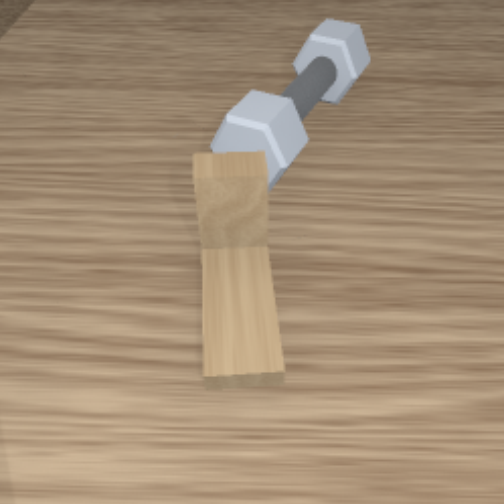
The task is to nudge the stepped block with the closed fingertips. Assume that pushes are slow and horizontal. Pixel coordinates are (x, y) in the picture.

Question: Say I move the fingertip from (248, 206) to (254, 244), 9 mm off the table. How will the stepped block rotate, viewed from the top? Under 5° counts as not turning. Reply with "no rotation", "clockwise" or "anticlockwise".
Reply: clockwise
